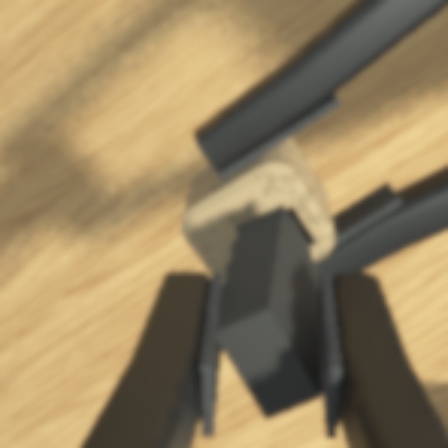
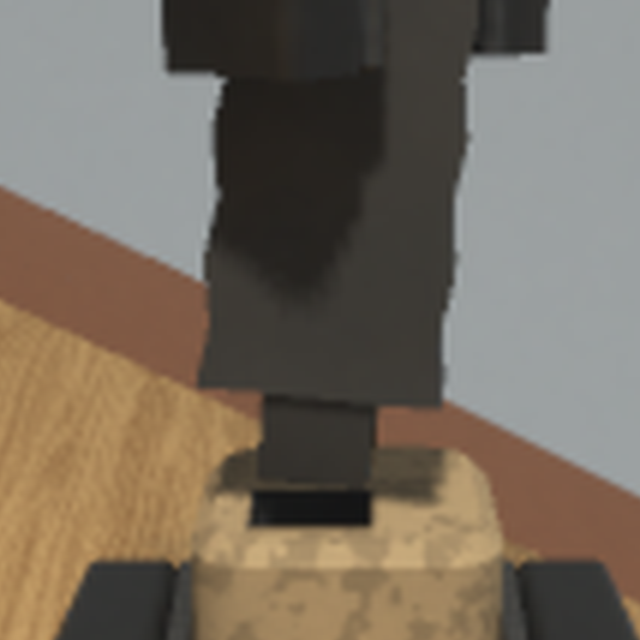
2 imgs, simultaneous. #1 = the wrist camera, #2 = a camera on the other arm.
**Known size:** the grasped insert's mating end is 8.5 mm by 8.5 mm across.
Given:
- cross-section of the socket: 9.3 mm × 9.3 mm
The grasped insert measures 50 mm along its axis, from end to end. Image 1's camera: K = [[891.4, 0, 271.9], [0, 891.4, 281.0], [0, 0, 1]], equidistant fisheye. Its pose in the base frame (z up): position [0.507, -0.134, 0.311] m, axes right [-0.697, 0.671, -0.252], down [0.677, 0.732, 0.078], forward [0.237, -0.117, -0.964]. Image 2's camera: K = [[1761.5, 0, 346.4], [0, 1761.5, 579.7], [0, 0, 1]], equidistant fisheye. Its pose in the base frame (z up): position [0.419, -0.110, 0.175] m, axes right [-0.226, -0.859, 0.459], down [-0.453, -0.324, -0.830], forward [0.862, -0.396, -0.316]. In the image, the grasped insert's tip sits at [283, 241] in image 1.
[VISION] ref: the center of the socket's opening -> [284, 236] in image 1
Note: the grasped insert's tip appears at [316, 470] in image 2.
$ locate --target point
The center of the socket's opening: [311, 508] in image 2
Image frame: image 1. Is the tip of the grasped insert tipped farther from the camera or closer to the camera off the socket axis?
farther
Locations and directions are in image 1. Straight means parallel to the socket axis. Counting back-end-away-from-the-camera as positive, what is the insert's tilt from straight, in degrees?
-3 degrees
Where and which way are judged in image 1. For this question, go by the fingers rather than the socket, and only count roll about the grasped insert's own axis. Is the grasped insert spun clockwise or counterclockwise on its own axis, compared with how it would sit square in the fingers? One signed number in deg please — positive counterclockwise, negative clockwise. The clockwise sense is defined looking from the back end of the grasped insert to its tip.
28
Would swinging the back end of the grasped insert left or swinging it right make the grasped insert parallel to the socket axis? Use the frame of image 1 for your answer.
right
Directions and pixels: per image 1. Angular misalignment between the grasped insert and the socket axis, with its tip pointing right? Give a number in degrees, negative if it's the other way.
3
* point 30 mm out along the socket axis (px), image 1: [286, 308]
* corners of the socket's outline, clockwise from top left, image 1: [252, 229], [292, 206], [316, 242], [277, 264]
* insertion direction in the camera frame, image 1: [0.00, -0.47, 0.88]
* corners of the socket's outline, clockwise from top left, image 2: [254, 490], [370, 489], [371, 528], [248, 529]
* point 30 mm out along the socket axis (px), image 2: [309, 126]
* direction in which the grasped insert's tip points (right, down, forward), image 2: [-0.08, 0.93, 0.35]
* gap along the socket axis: 0.0031 m
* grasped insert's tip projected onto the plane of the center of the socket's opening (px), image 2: [316, 508]
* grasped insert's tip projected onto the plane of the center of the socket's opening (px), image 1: [283, 234]
